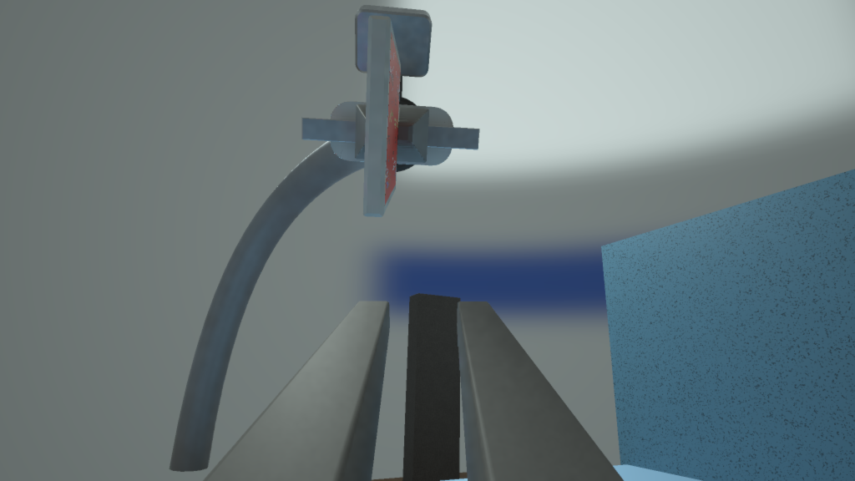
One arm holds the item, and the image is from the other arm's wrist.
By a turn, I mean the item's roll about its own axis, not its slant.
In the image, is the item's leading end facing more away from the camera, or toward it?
Toward
